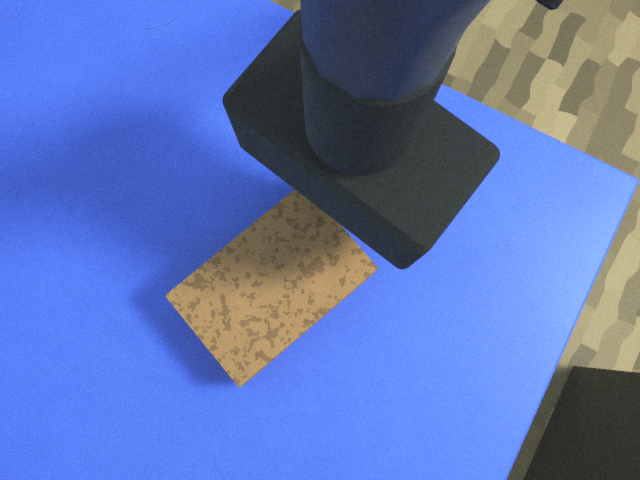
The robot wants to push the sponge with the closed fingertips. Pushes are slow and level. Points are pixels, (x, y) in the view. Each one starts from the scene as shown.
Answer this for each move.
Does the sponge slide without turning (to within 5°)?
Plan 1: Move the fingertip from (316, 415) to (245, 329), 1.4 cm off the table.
No.
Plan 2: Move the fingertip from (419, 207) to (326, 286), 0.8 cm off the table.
No.
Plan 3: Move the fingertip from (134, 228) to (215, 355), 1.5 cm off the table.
No.
